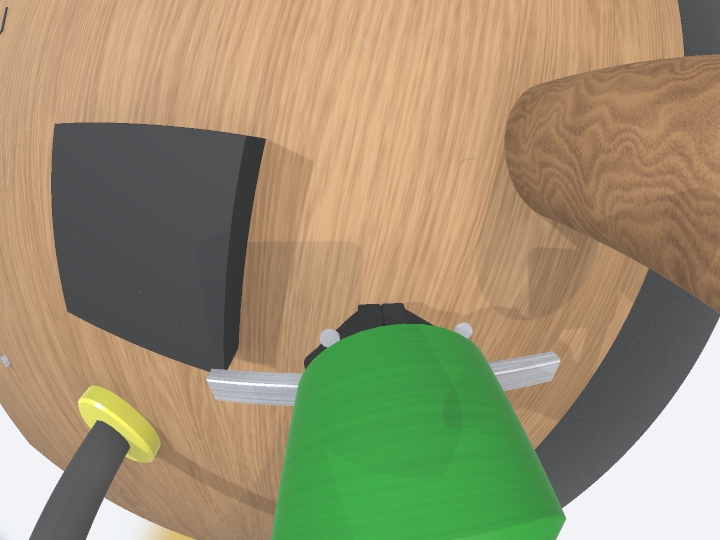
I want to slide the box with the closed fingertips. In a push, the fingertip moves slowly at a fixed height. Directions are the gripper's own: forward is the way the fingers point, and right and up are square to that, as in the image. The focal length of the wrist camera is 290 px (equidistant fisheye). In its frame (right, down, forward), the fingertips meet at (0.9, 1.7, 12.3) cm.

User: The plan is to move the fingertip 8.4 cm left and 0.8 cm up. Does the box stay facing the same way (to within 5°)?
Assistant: No

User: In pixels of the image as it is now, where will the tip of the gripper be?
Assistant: (196, 296)

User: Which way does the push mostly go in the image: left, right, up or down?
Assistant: left

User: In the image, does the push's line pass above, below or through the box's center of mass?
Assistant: Below it

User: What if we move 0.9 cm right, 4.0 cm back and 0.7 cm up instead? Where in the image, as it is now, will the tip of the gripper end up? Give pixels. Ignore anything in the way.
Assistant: (421, 356)

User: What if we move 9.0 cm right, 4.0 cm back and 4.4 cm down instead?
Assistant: (566, 414)

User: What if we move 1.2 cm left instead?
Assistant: (351, 311)
